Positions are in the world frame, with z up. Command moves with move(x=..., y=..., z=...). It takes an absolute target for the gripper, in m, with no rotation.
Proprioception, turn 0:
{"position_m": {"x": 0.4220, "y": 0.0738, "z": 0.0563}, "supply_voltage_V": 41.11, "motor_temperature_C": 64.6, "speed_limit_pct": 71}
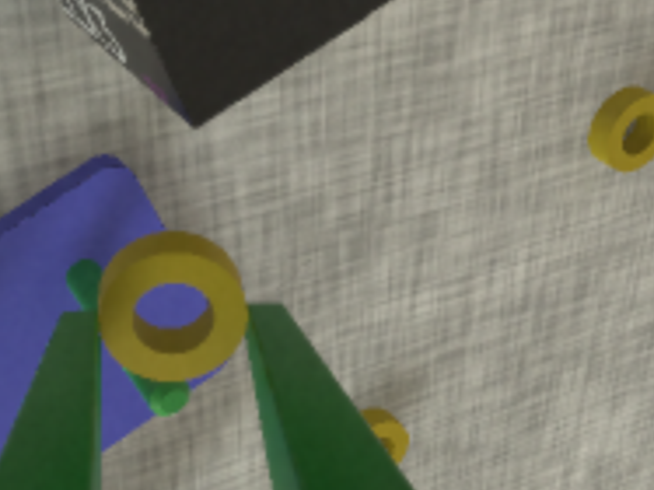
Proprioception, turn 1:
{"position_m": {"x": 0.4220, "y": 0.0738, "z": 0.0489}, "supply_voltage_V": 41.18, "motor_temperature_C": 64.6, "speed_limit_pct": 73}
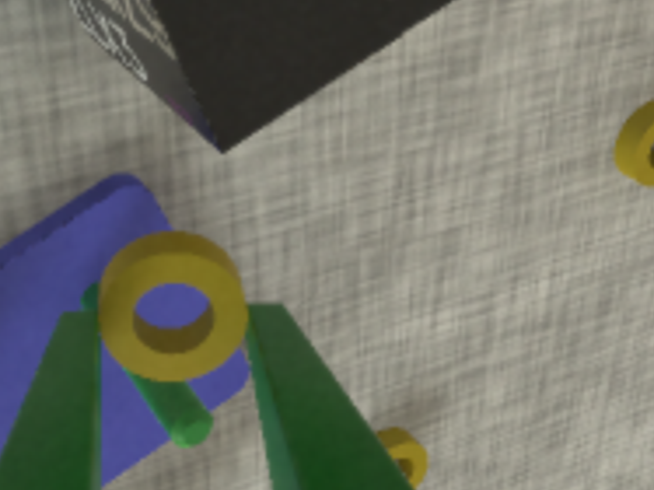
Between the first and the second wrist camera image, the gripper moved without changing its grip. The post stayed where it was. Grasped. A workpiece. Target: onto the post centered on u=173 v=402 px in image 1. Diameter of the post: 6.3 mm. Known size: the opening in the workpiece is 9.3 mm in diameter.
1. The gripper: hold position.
move(x=0.4220, y=0.0738, z=0.0489)

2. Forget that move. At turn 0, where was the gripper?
{"x": 0.4220, "y": 0.0738, "z": 0.0563}
